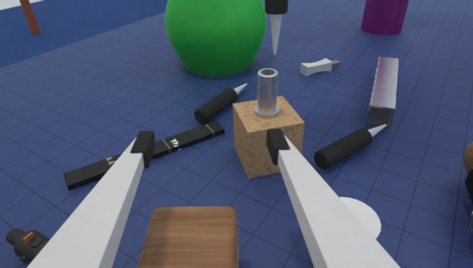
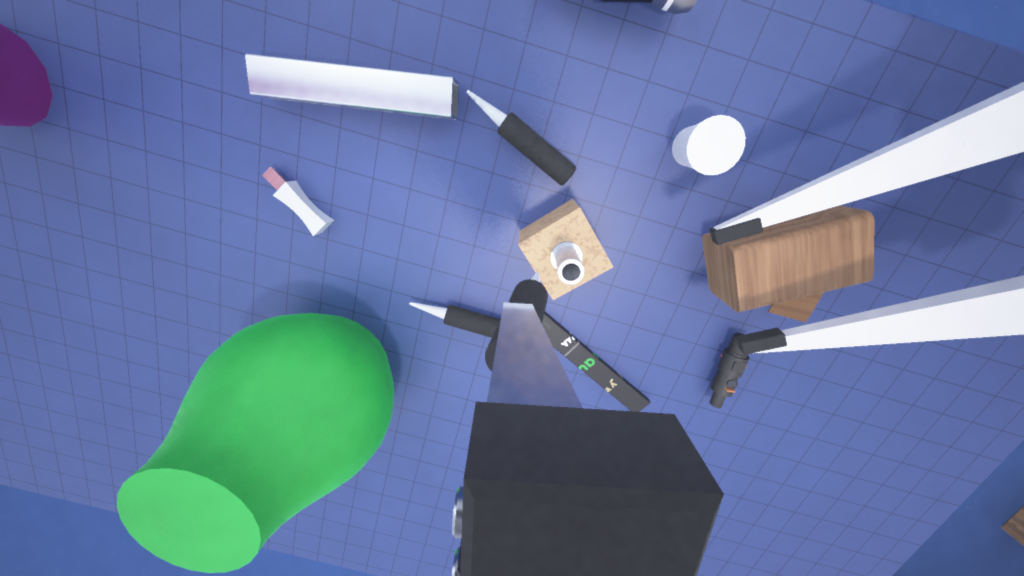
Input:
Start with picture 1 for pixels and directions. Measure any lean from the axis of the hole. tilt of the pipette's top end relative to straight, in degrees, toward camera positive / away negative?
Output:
-7.5°

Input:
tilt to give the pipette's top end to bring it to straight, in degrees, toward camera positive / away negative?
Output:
+7.5°

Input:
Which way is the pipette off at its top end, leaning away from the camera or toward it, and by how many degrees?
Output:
Away from the camera, 7.5°

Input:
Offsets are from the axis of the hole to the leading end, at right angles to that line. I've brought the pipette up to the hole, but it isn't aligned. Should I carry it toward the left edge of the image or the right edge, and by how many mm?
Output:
The left edge, 4 mm

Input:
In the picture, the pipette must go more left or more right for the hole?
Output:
More left

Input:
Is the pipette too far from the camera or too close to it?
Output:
Too far from the camera, by 16 mm.

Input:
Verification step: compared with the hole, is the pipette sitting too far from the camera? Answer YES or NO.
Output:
YES

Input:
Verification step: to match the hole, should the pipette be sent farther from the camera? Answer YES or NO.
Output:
NO
